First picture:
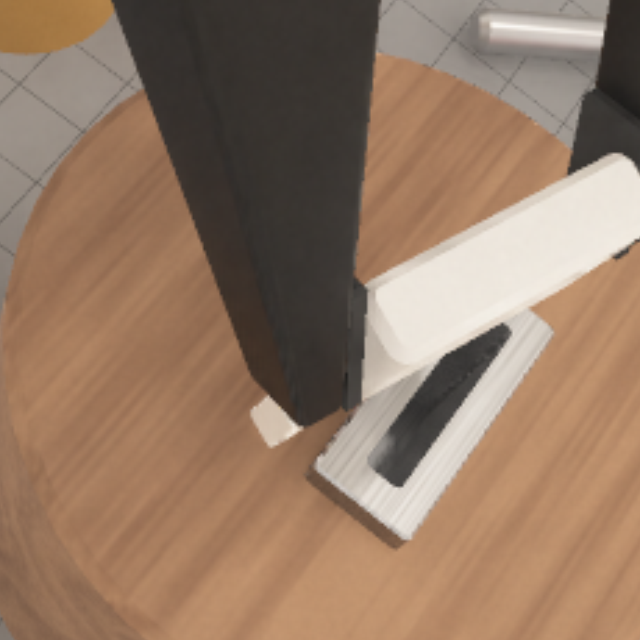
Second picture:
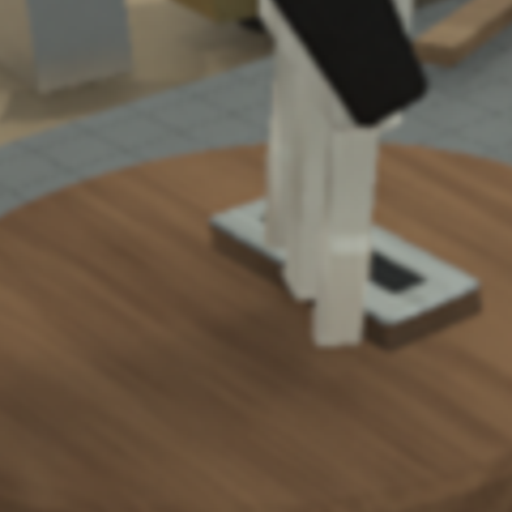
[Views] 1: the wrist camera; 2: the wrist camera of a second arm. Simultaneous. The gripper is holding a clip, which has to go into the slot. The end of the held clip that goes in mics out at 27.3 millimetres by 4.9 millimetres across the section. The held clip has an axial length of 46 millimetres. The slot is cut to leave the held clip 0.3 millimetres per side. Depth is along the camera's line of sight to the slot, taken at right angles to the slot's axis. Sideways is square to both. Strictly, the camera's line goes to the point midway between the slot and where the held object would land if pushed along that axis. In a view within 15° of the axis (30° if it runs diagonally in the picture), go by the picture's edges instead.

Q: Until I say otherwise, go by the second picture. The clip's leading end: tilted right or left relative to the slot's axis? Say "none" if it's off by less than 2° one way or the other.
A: Left

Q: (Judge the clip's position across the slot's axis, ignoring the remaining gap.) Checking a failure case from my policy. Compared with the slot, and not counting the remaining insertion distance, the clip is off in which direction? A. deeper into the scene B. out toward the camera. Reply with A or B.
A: B

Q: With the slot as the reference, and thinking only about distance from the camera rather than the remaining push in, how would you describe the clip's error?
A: Closer to the camera than the target

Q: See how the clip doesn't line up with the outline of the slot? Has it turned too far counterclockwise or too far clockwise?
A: clockwise
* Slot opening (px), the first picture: [441, 394]
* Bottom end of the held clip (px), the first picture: [344, 383]
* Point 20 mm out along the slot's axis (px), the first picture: [513, 325]
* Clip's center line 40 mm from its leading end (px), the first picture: [492, 272]
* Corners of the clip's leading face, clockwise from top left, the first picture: [248, 412], [415, 320], [436, 355], [269, 449]
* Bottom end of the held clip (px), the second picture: [310, 289]
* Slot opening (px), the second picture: [341, 248]
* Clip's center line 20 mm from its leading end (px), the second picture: [322, 135]
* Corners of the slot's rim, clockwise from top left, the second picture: [256, 218], [292, 205], [430, 280], [394, 295]
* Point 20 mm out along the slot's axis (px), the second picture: [329, 97]
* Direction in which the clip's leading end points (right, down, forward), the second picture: [-0.16, 0.86, 0.48]
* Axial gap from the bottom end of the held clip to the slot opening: 0.0013 m
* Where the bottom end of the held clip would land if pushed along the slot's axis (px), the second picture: [311, 298]
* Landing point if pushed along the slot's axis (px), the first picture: [341, 387]

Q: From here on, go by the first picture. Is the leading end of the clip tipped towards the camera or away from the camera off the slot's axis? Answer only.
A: Away

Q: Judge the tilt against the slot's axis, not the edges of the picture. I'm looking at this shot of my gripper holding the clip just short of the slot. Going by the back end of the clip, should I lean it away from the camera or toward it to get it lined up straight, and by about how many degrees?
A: Away from the camera, 5.7°
